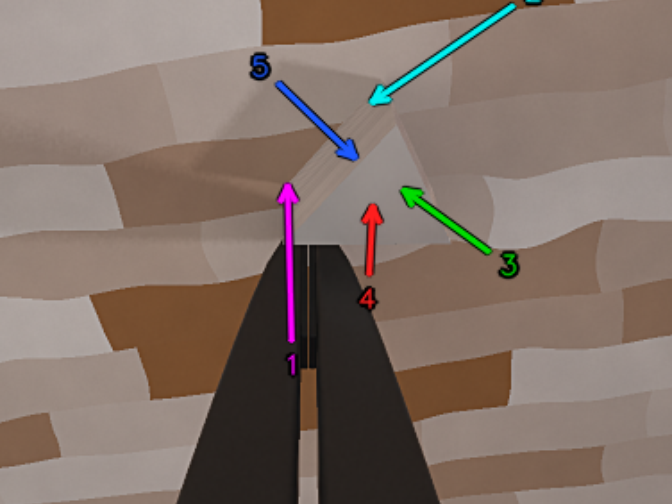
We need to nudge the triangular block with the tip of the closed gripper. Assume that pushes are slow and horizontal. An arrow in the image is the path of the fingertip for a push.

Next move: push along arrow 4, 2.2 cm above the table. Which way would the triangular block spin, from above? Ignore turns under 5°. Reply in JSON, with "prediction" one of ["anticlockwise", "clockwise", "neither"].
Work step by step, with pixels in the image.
The push goes from [369, 273] to [372, 207].
In the image, it goes mostly up.
The center of mass is at [371, 176]. Projected to the push's height, it's at [373, 188].
The push's line passes through the center of mass.
Pushing up, through the center of mass, slides it with almost no turn.
Answer: {"prediction": "neither"}
